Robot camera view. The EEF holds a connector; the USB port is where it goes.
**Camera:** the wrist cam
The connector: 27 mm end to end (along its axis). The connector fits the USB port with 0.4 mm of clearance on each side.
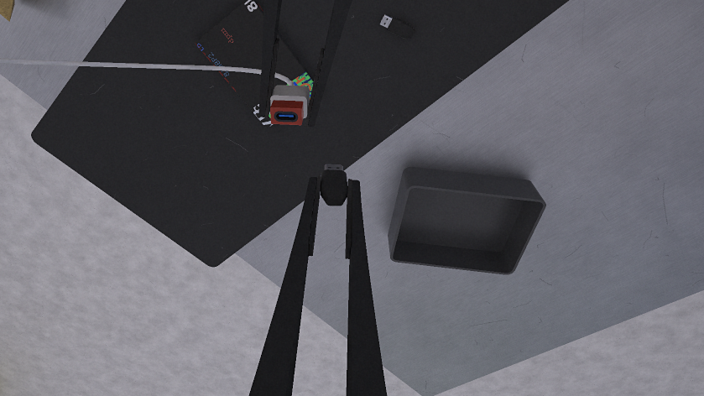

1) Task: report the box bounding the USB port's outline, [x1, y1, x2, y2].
[276, 113, 295, 120]

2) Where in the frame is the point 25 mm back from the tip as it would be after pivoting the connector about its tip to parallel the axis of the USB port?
[330, 201]

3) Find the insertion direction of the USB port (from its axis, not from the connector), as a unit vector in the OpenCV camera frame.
[0.07, -0.58, 0.81]

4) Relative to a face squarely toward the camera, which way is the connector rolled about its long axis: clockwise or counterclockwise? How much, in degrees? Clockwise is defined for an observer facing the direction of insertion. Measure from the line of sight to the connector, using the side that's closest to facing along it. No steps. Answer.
Clockwise, 5°

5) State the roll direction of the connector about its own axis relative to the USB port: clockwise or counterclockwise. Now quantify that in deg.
Clockwise, 2°

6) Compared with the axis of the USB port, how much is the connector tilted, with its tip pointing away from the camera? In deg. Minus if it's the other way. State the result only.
3

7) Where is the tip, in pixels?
[333, 166]

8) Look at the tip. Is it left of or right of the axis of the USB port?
Right

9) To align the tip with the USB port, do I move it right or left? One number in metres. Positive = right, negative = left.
-0.025

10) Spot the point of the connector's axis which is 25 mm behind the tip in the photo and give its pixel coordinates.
[334, 199]

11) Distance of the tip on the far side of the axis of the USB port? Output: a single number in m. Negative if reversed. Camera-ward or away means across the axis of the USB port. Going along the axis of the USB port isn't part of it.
0.013

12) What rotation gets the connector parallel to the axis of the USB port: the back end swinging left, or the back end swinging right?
Left

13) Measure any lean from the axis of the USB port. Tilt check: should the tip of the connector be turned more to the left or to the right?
right

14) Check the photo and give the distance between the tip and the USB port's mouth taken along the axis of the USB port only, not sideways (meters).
0.014 m

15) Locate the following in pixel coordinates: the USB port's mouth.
[285, 116]

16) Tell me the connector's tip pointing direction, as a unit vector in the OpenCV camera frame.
[0.01, -0.54, 0.84]
